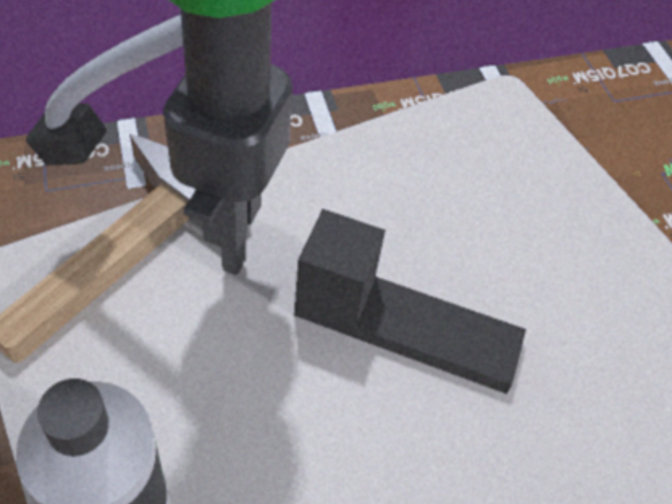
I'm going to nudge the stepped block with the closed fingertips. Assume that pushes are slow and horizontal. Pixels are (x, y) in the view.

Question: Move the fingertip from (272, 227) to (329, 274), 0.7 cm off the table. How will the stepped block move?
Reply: It slides along with almost no turn.
